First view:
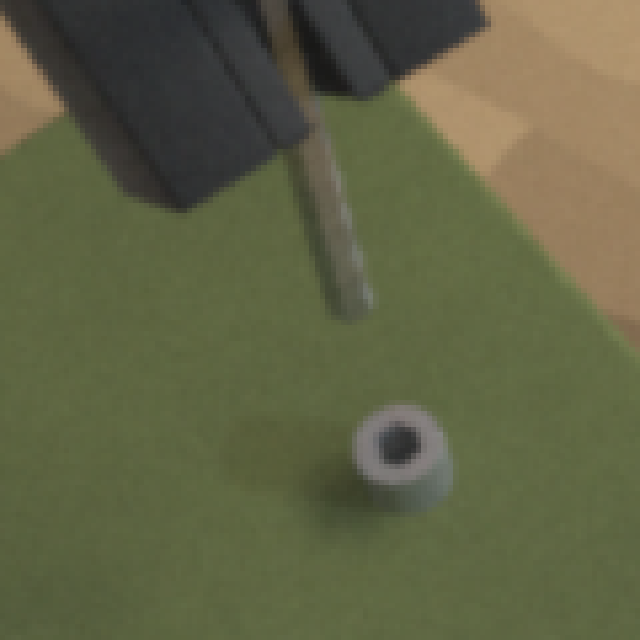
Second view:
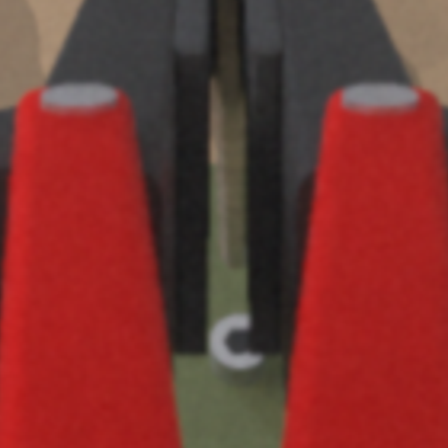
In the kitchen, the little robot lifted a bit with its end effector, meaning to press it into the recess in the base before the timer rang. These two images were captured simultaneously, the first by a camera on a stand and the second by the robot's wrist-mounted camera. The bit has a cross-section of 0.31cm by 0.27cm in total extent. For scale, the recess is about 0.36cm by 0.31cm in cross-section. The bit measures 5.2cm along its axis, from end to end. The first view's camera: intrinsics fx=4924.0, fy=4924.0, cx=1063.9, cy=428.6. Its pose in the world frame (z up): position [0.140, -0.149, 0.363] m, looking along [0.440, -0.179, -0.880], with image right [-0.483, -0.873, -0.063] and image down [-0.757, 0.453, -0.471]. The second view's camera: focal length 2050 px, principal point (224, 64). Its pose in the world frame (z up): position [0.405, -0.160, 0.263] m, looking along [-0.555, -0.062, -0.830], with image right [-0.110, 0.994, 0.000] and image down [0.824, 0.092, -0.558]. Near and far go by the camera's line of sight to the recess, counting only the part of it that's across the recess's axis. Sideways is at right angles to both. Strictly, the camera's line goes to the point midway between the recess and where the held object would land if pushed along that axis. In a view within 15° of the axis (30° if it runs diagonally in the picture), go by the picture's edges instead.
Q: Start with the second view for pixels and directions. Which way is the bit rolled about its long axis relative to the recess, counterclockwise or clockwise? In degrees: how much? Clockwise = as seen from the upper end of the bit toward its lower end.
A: Can't tell exactly from this view: probably between 11° clockwise and 18° counterclockwise. I'd look again from closer, or from another side.
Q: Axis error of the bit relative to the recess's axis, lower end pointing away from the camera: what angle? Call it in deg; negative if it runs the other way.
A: -5
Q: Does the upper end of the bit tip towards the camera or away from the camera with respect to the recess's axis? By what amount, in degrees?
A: away, 5°
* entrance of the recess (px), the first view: (397, 444)
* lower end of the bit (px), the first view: (349, 305)
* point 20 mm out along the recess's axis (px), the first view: (341, 300)
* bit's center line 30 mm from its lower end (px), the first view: (288, 83)
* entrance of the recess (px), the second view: (239, 341)
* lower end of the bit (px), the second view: (236, 258)
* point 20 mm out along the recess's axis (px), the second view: (240, 248)
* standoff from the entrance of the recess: 18.6 mm
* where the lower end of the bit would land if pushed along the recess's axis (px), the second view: (235, 343)
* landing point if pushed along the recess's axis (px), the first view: (401, 439)
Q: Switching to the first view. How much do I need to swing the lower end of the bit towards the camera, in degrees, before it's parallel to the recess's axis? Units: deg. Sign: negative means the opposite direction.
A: +5
